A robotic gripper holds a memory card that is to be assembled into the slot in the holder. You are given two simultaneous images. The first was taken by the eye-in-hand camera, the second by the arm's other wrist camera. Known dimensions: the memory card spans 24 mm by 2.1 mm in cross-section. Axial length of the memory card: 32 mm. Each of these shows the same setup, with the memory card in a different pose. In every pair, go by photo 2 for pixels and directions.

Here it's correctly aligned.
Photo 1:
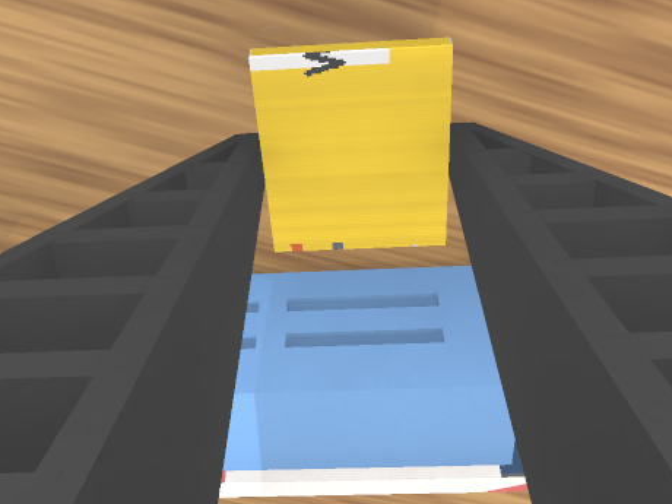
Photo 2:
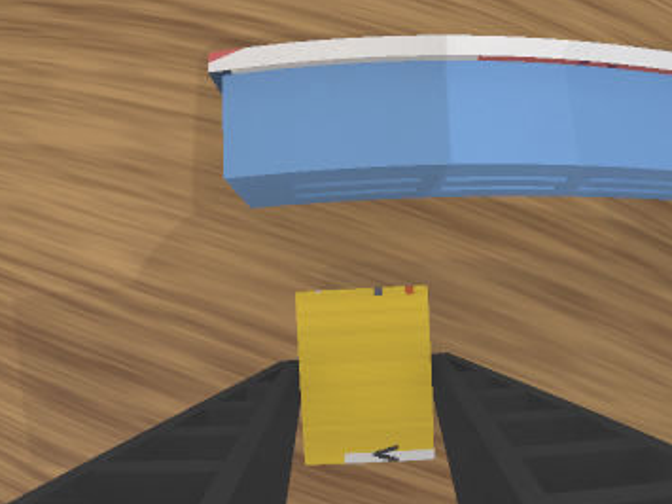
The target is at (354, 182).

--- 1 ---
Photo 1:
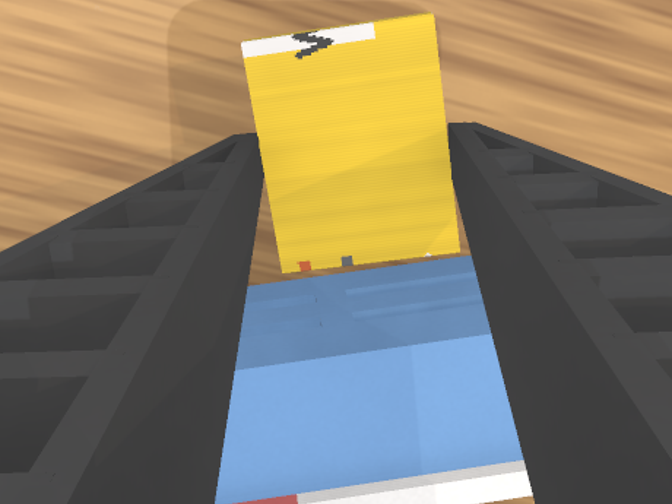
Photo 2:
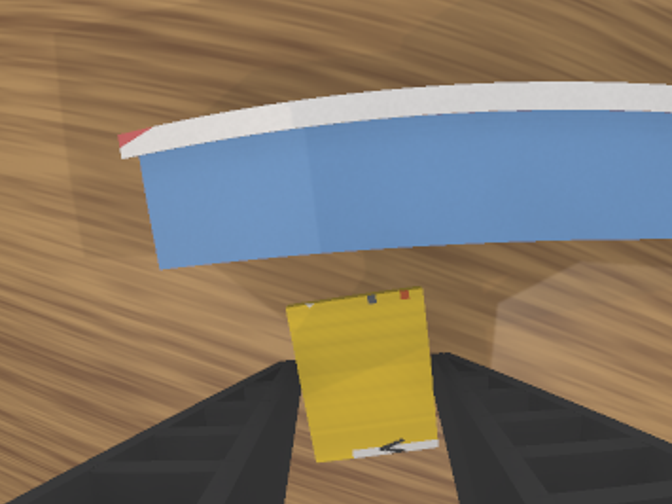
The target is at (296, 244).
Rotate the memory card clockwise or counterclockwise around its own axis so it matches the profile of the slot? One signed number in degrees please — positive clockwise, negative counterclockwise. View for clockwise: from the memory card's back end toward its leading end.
-8
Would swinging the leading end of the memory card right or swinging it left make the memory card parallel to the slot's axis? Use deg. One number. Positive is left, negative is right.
-2
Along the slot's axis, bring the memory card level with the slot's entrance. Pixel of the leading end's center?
(347, 242)
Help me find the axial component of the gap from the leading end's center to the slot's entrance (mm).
9.5

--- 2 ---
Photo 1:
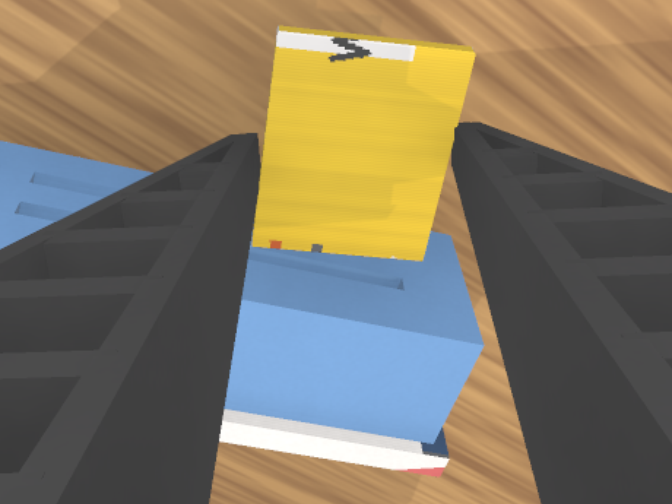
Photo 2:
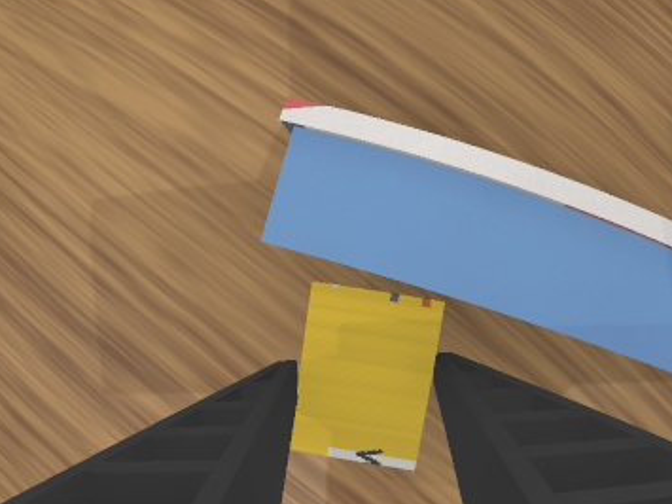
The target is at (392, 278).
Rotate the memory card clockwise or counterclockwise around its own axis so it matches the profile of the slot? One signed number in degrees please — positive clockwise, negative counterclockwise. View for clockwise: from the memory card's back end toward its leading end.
0
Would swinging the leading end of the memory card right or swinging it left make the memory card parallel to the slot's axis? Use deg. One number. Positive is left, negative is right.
-8
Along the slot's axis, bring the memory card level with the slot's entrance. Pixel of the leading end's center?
(382, 275)
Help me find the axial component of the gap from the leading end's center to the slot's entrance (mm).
2.8

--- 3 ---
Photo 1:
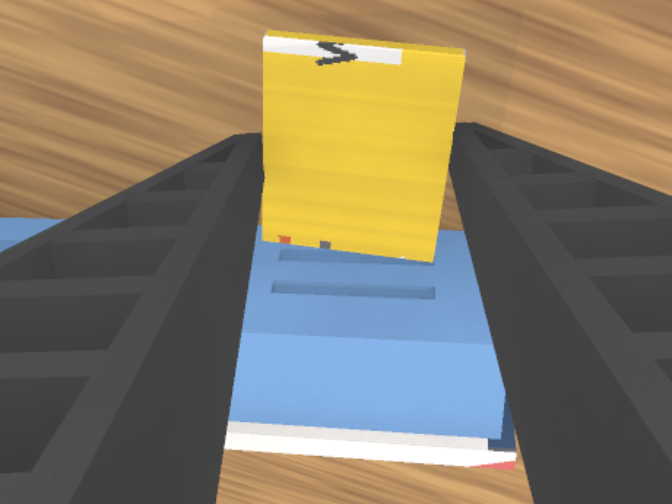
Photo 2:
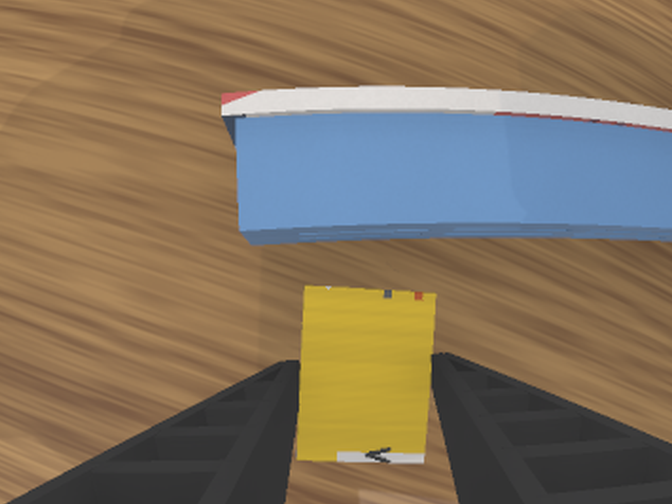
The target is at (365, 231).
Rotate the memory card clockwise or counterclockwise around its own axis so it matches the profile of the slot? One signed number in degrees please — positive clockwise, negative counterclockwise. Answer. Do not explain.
-1
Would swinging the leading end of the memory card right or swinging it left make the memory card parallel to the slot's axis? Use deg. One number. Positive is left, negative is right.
6
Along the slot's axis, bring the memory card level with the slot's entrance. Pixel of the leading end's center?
(367, 229)
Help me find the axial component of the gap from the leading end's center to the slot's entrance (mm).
10.9

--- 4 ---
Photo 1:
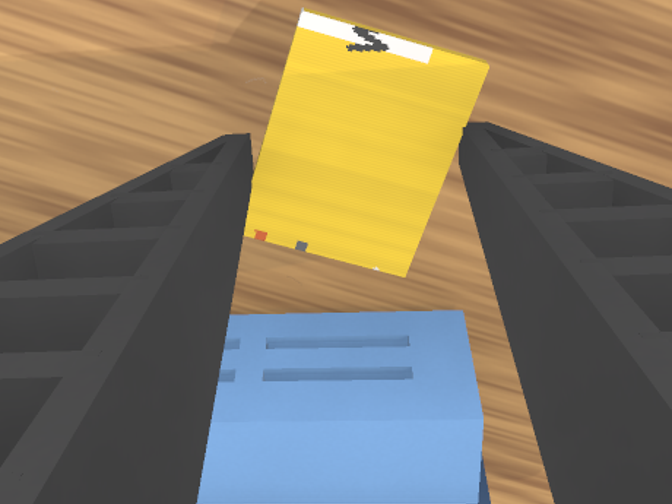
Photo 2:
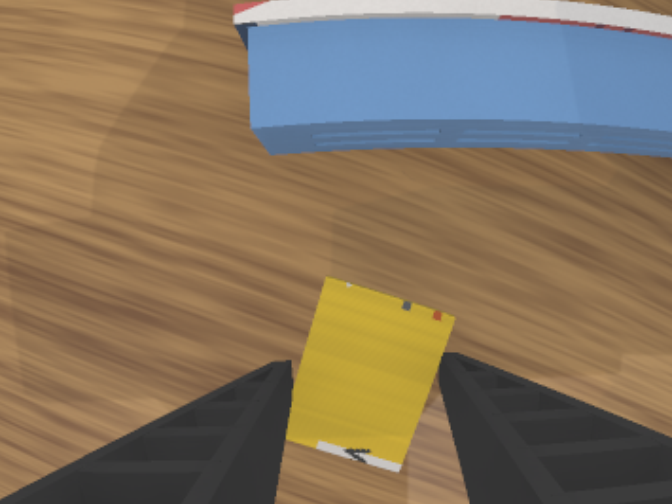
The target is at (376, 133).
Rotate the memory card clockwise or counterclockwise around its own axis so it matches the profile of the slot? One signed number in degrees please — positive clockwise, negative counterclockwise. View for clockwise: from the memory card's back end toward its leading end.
1
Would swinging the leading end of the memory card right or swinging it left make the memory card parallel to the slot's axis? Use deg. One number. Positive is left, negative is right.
20
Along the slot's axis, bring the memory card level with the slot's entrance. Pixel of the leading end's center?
(382, 122)
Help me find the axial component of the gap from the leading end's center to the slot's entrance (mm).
31.2
